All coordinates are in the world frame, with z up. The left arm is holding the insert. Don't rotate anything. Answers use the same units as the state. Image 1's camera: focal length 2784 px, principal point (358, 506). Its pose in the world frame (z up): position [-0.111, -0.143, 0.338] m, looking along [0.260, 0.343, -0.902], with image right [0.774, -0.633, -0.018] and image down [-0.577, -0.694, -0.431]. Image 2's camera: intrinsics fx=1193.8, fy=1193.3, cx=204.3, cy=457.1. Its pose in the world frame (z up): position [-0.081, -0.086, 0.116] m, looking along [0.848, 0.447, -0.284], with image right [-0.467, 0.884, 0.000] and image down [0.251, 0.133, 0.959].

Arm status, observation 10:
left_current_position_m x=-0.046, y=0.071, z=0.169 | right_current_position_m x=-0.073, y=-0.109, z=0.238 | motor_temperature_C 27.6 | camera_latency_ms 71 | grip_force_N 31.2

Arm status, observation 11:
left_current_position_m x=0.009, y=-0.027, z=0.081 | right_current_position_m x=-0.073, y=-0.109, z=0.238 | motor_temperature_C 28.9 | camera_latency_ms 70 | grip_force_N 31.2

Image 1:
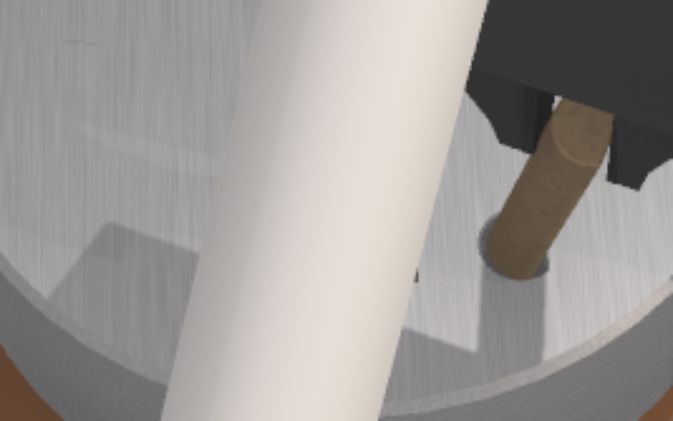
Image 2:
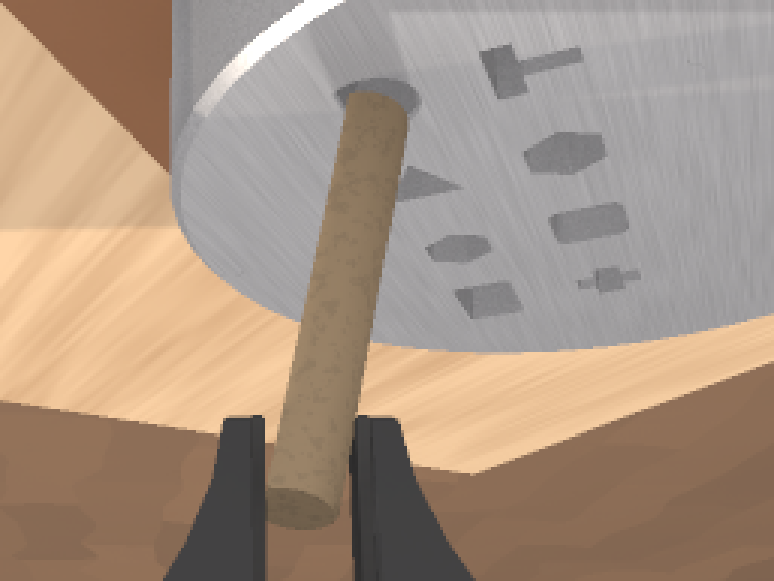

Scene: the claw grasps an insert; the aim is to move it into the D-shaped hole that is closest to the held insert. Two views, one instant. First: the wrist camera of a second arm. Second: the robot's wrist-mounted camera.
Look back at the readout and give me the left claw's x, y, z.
x=0.009, y=-0.027, z=0.081
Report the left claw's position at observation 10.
x=-0.046, y=0.071, z=0.169
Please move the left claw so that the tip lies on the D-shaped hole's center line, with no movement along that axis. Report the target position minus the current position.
x=0.001, y=0.002, z=0.000
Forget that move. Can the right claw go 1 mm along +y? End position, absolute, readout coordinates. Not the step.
x=-0.073, y=-0.108, z=0.238
